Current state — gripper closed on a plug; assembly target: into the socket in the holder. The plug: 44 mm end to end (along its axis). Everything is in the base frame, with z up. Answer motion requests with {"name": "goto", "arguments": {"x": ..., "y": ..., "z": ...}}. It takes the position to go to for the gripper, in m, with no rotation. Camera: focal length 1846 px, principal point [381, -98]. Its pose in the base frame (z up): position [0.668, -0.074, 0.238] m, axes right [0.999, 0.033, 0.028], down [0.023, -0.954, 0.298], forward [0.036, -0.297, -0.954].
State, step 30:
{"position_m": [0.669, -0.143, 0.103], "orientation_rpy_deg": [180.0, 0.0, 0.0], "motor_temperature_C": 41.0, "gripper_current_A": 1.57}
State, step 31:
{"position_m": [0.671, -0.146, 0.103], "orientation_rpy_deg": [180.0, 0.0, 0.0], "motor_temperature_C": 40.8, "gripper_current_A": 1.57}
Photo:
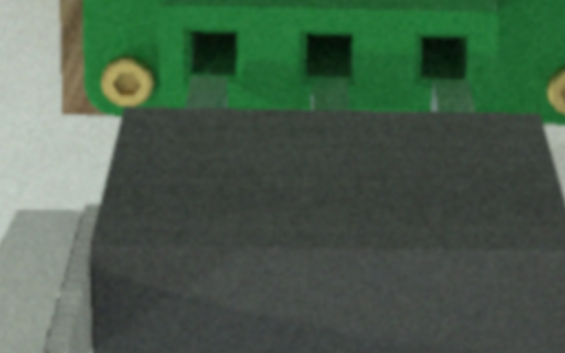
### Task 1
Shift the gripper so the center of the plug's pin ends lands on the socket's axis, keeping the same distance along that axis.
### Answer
{"name": "goto", "arguments": {"x": 0.671, "y": -0.145, "z": 0.103}}

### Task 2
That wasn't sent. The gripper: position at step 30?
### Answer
[0.669, -0.143, 0.103]

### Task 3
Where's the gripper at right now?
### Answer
[0.671, -0.146, 0.103]
